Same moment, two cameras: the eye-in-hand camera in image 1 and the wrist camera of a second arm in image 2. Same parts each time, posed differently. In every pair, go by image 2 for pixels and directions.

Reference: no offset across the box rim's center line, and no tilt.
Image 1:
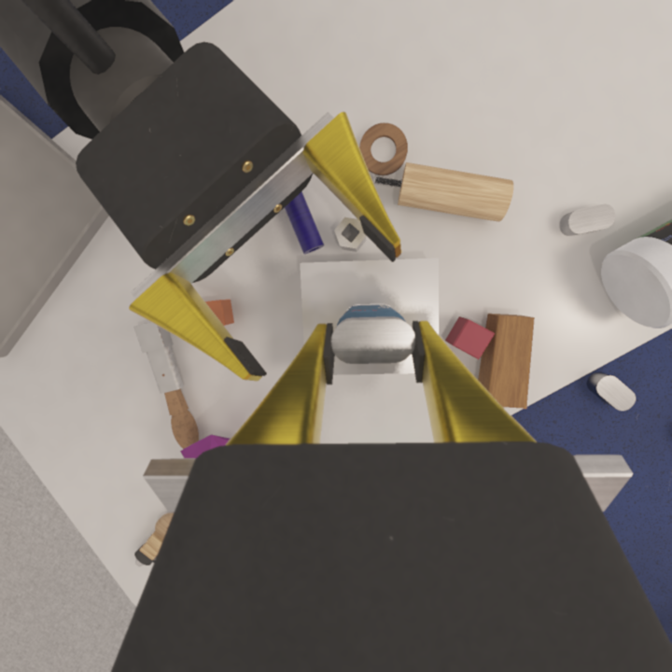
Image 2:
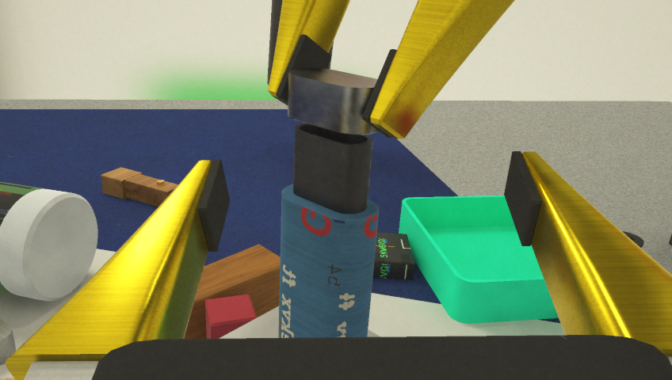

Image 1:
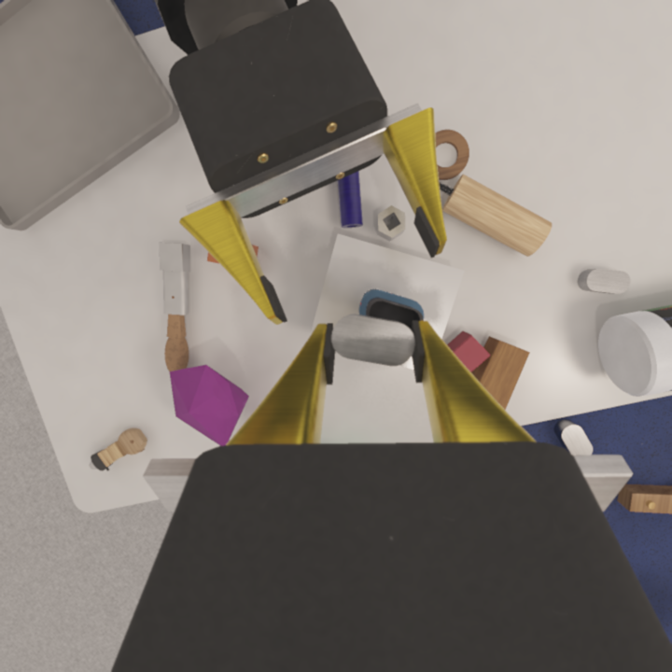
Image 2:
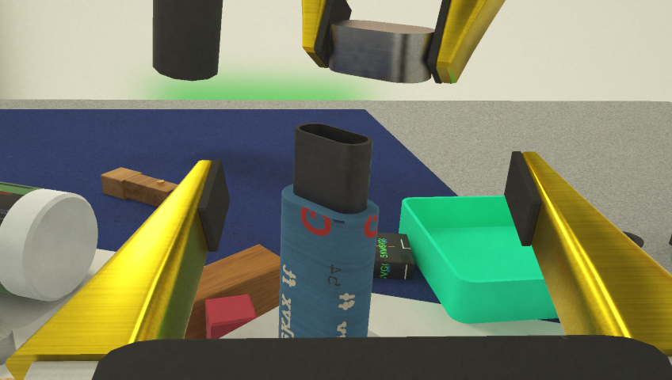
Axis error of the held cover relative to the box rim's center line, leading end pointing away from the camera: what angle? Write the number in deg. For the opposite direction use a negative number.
2.0
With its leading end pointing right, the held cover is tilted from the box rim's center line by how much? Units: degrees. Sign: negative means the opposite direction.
1.3
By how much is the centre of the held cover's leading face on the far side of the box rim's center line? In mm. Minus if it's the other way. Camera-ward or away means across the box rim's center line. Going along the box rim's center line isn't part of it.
2.7
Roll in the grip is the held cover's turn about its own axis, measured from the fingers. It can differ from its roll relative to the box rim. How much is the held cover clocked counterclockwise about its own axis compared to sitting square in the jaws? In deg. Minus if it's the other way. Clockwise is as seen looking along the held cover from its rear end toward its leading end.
-11.3
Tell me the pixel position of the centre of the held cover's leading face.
x=378, y=72

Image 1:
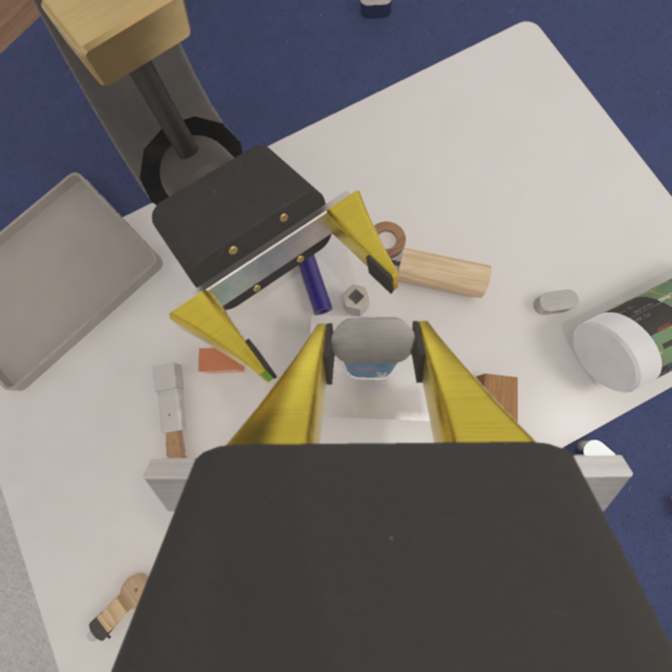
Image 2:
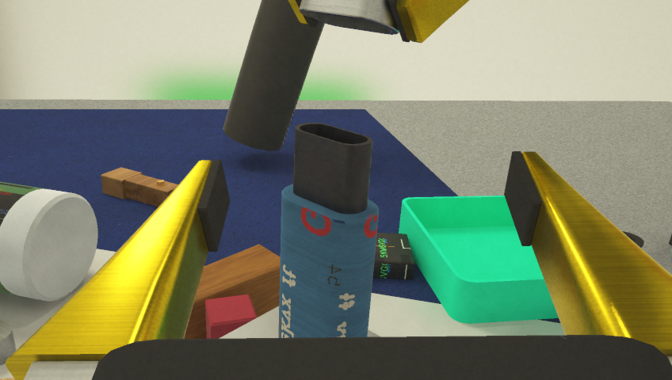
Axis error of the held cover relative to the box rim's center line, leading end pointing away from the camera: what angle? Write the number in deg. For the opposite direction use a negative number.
-14.6
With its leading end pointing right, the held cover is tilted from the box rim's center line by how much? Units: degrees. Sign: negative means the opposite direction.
-11.8
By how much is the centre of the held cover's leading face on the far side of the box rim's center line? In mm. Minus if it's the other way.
2.1
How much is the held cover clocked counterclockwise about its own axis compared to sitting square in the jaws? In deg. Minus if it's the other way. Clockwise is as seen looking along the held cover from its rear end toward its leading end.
0.0
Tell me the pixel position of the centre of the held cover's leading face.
x=347, y=22

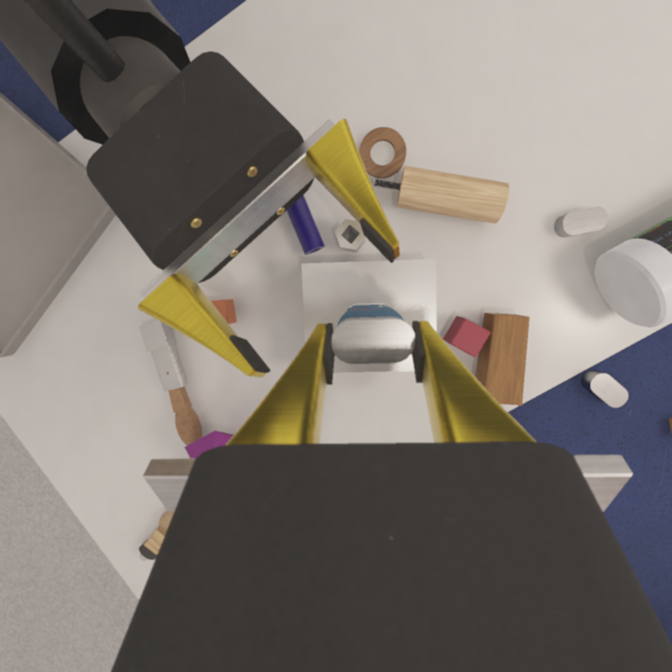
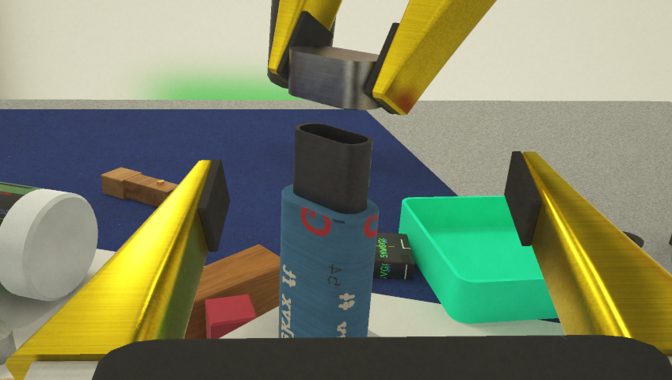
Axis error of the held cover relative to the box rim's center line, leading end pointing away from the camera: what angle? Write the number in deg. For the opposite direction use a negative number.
-0.2
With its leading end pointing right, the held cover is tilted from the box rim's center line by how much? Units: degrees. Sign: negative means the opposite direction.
0.2
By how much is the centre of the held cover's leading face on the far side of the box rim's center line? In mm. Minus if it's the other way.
0.0
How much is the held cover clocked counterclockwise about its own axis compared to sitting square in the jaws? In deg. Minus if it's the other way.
0.0
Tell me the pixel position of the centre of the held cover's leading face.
x=335, y=98

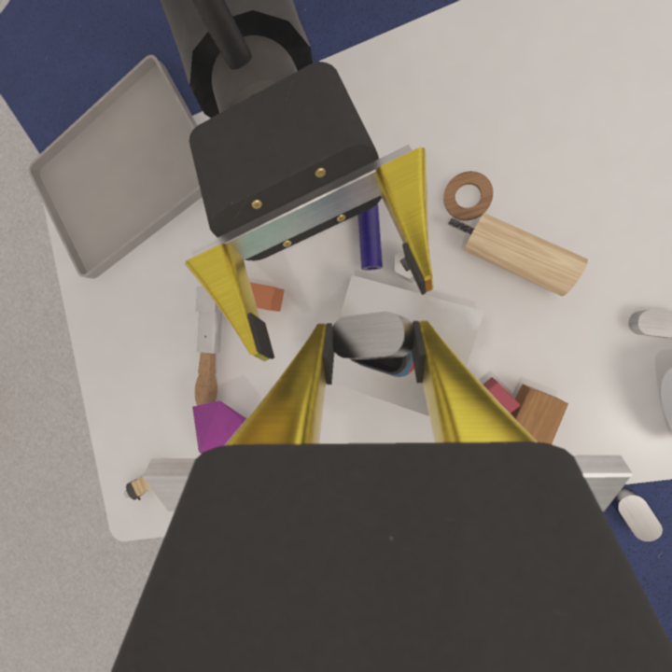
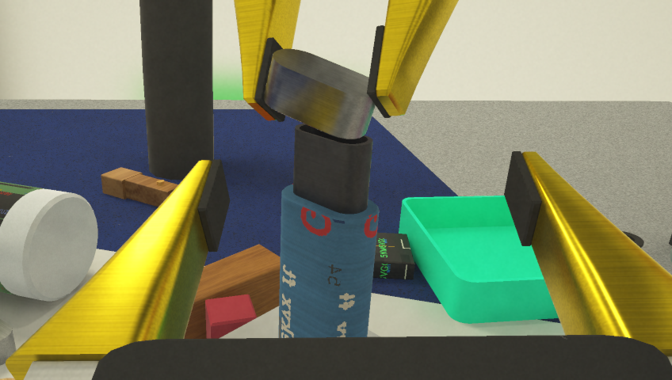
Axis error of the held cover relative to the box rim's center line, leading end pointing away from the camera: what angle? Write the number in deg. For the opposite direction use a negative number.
11.3
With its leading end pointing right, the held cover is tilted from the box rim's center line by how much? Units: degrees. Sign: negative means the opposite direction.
-12.0
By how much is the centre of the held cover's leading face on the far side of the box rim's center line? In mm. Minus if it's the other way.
-5.7
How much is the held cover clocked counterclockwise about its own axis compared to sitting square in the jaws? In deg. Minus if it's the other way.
0.9
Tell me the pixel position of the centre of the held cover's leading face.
x=315, y=113
